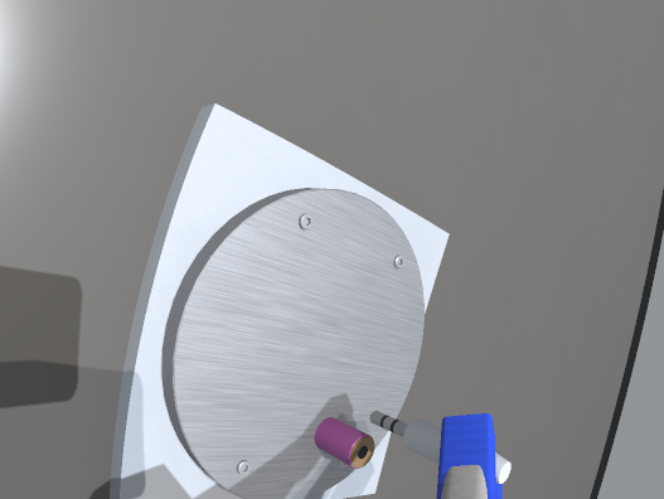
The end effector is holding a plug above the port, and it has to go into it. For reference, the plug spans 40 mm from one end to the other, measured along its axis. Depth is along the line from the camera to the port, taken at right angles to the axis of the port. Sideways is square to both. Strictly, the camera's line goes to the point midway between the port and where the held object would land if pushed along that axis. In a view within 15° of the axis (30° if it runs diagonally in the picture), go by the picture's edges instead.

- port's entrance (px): (362, 452)
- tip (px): (373, 416)
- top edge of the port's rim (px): (365, 445)
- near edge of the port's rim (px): (358, 450)
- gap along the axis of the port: 4.0 mm
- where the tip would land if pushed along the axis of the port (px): (362, 411)
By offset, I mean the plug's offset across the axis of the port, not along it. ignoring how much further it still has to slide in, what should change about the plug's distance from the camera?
make it farther
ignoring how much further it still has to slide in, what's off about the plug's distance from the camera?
it's too close
